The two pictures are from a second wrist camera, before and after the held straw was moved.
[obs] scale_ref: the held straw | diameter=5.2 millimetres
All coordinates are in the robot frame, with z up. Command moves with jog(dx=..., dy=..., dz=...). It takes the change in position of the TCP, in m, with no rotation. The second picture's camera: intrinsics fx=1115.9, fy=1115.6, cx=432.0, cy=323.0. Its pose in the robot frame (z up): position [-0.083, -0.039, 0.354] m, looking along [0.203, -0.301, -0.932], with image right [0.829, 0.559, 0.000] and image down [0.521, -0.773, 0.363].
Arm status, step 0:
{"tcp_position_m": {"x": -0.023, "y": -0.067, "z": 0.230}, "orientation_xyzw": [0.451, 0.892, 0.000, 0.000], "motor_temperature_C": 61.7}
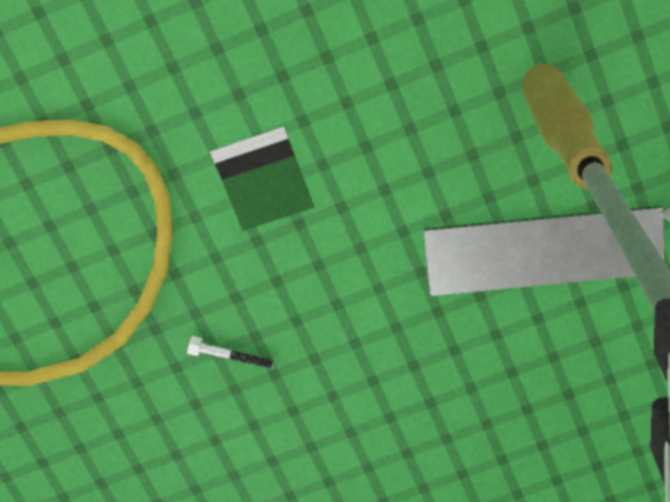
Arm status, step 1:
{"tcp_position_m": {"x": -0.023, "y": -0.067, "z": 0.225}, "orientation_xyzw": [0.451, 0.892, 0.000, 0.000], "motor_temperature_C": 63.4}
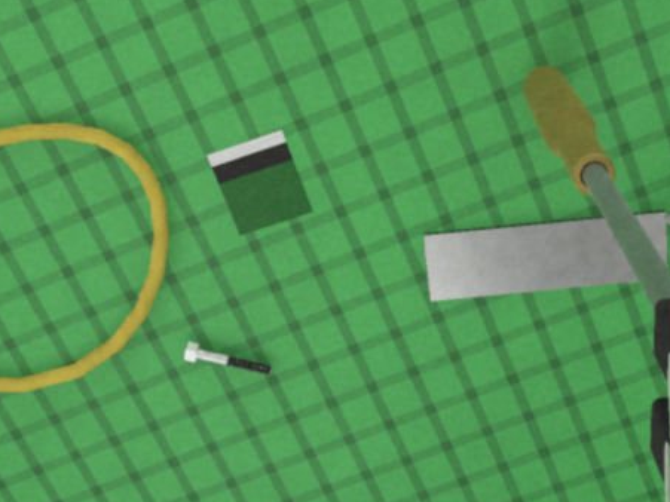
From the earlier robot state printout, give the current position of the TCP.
{"x": -0.023, "y": -0.067, "z": 0.225}
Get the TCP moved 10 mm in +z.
jog(dx=0.000, dy=0.000, dz=0.010)
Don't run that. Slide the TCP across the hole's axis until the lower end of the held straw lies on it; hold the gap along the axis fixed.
jog(dx=0.000, dy=0.000, dz=0.000)
